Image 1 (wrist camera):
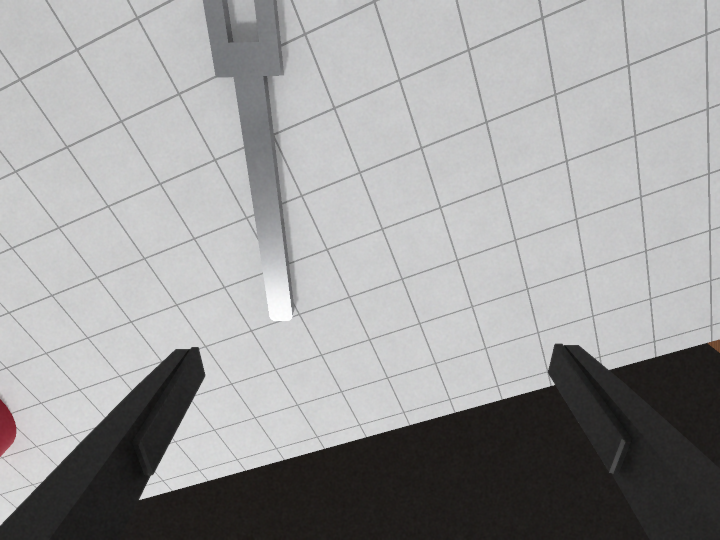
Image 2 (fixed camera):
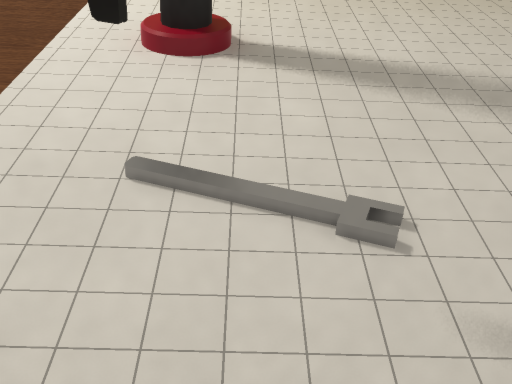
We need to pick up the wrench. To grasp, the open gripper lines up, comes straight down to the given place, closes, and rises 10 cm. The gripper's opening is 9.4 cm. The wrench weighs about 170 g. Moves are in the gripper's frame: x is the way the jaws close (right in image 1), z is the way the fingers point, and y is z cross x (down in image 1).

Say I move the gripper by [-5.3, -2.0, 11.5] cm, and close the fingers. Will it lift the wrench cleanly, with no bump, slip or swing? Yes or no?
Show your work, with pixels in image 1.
Open fingertips: [173, 187] and [357, 184]
Their height above the table: 1.2 cm
Way in: clear.
Between the pads: nothing. They close 0.4 cm short of it.
Answer: No

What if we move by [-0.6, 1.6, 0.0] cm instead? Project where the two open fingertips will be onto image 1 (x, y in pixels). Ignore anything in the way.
[192, 406] and [517, 403]
